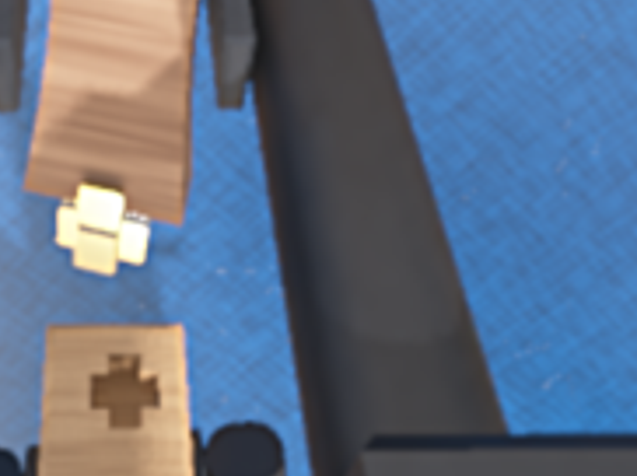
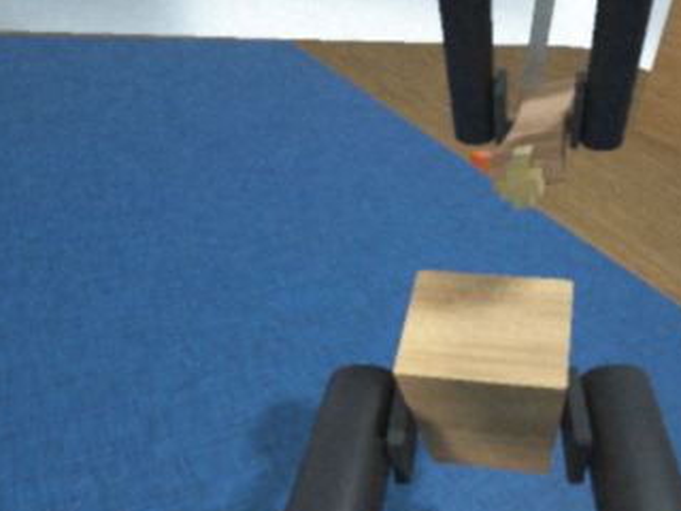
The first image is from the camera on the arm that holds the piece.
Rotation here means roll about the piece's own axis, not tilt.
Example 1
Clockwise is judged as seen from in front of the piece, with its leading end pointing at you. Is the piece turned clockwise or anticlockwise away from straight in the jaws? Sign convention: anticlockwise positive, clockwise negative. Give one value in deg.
13
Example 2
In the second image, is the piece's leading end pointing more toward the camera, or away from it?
toward
